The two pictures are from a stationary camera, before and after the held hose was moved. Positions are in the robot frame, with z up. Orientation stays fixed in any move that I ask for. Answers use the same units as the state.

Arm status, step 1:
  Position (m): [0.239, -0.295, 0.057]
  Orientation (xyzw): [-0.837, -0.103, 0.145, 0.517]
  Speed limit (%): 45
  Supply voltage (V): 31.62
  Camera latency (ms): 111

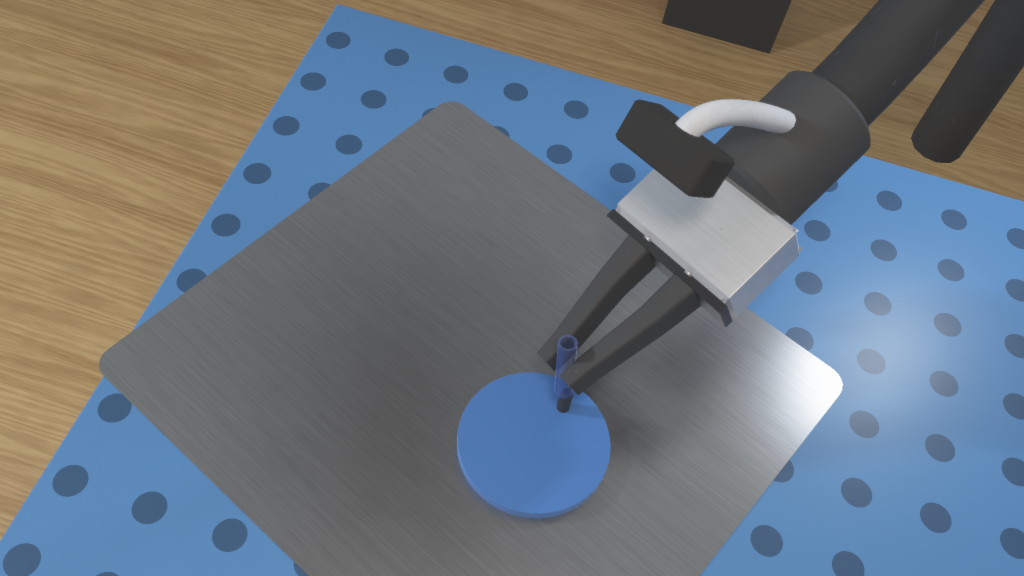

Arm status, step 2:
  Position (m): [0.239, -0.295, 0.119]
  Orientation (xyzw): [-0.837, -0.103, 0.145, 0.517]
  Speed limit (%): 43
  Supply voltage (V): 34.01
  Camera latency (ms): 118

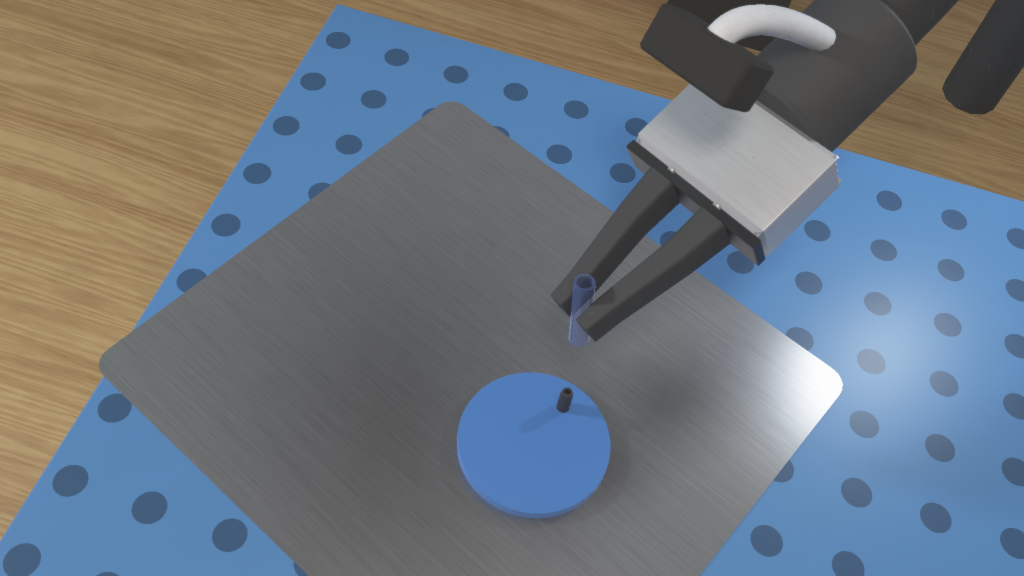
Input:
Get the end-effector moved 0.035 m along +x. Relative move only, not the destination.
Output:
[0.035, 0.000, 0.000]

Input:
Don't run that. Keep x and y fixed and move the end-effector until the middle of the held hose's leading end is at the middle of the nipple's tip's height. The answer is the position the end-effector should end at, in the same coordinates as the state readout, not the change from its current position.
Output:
[0.239, -0.295, 0.051]

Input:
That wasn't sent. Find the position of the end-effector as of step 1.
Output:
[0.239, -0.295, 0.057]
